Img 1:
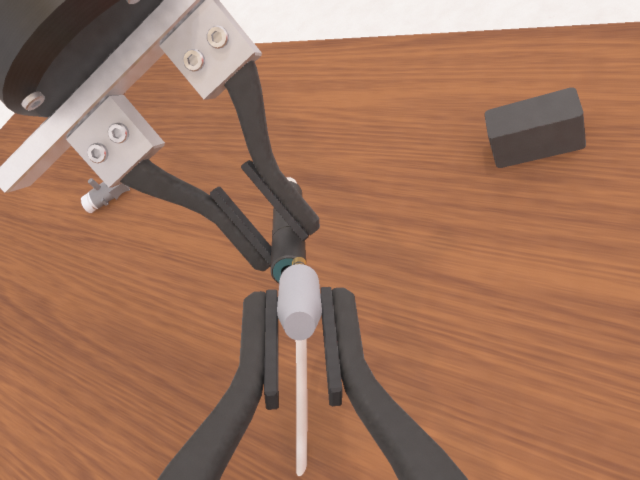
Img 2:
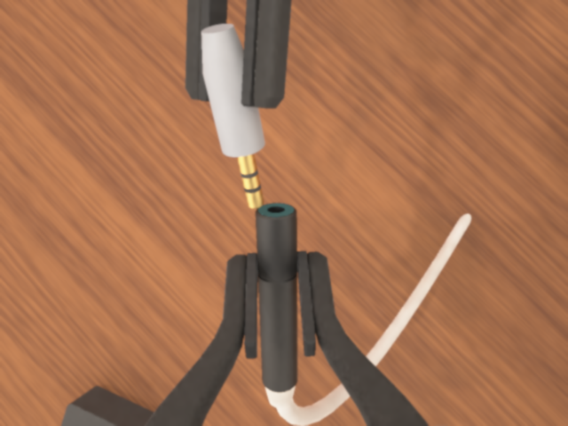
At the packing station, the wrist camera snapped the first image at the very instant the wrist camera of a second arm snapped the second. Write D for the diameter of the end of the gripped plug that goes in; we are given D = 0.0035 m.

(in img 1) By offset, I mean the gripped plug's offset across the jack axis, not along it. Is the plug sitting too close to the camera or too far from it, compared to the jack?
Too close

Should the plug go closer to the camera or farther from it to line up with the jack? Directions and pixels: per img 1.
Farther

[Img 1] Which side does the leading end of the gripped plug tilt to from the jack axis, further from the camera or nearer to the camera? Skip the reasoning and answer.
further
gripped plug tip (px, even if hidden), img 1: [299, 263]
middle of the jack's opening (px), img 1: [288, 271]
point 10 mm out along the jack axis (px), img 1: [288, 295]
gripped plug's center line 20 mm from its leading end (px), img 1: [299, 292]
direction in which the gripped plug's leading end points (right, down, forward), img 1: [-0.03, -0.27, 0.96]
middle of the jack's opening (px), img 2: [276, 209]
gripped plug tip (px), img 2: [256, 205]
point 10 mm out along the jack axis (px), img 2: [275, 165]
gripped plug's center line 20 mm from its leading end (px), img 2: [237, 118]
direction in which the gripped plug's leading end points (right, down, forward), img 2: [0.16, 0.82, 0.56]
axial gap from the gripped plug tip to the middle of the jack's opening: 1.5 mm
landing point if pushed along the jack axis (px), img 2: [256, 211]
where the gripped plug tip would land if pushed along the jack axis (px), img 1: [299, 260]
